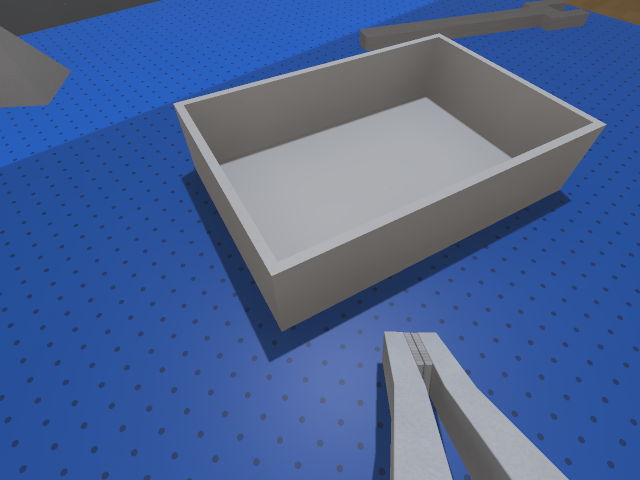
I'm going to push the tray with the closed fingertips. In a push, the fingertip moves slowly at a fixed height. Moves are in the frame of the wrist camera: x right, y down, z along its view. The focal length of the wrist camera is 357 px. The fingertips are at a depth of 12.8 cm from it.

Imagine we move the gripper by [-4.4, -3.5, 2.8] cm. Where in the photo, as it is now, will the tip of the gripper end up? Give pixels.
[292, 246]

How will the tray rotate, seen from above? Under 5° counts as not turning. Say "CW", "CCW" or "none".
CW

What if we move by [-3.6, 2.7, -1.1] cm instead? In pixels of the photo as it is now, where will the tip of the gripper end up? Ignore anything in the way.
[308, 439]
